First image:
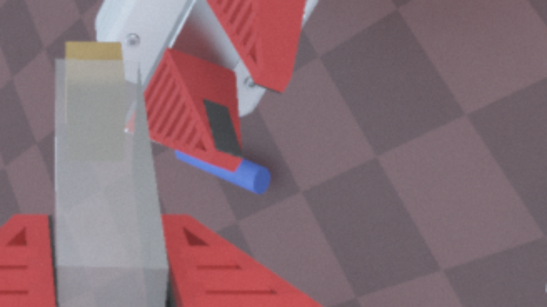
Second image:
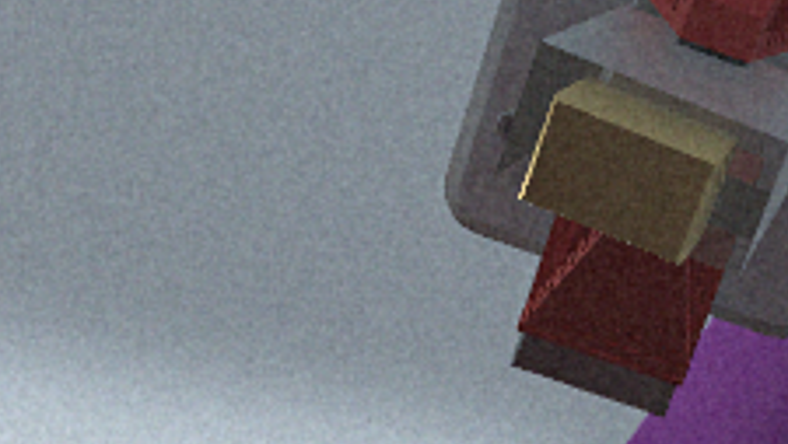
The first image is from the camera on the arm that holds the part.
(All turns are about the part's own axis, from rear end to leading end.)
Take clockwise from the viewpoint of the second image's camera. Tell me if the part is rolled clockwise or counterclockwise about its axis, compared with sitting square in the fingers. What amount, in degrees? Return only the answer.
1° clockwise

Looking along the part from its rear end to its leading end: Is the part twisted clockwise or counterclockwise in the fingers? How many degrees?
1° counterclockwise
